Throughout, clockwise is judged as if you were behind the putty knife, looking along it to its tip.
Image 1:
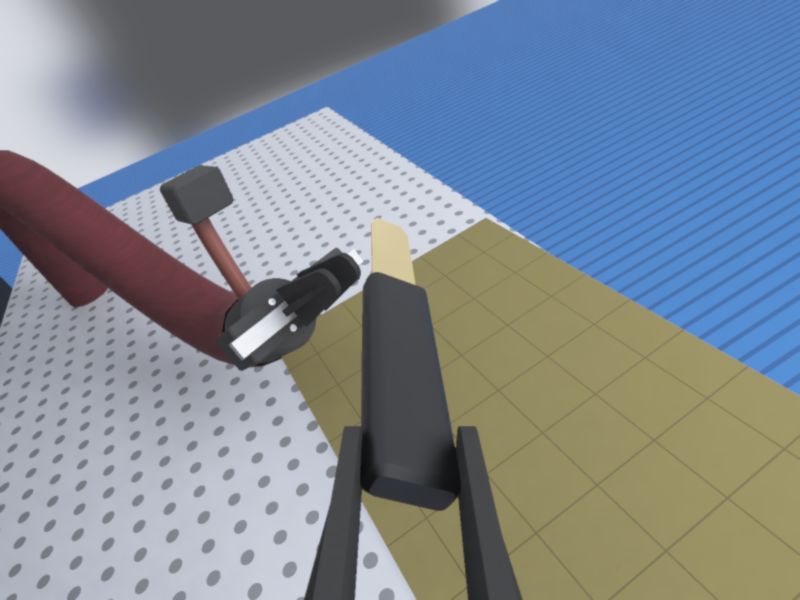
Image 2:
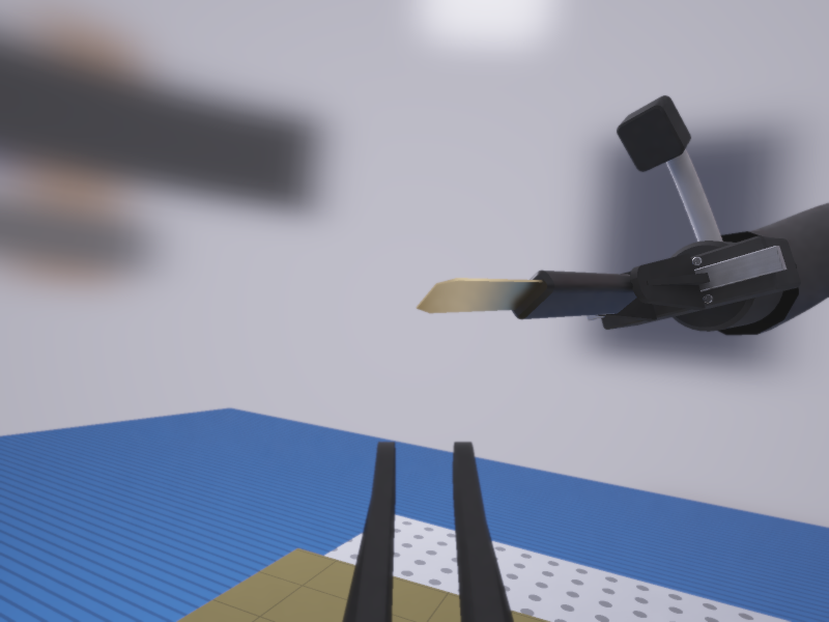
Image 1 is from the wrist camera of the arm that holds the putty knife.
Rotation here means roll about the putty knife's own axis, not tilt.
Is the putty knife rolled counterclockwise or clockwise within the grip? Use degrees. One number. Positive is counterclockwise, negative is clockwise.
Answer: -24.2
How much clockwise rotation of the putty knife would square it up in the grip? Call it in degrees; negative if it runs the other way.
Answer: -24.2
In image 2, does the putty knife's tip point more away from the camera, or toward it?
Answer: Toward
